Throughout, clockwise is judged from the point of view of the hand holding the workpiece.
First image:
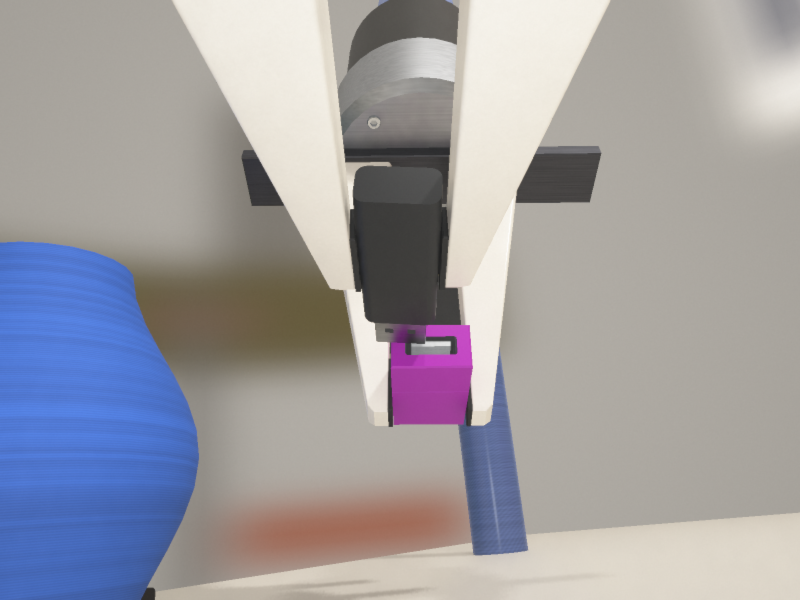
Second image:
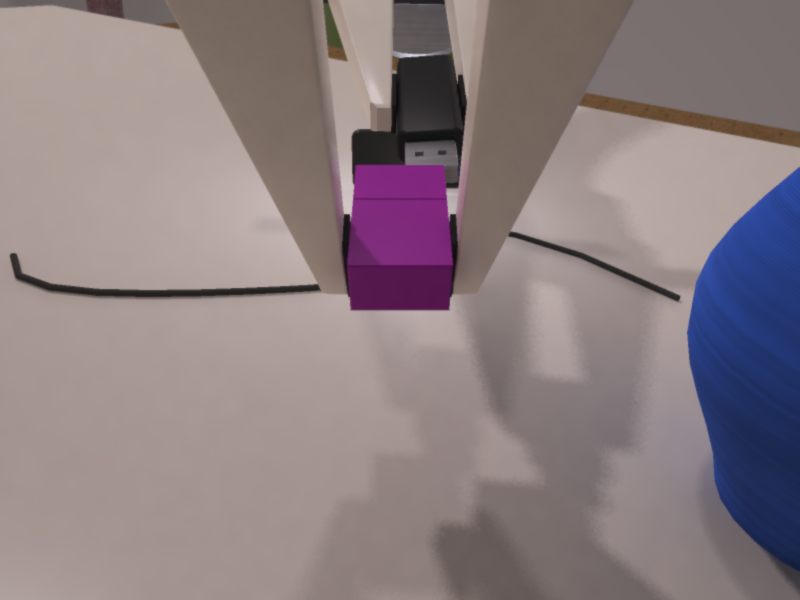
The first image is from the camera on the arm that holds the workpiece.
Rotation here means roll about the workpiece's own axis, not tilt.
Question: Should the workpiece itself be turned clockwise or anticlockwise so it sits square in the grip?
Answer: anticlockwise
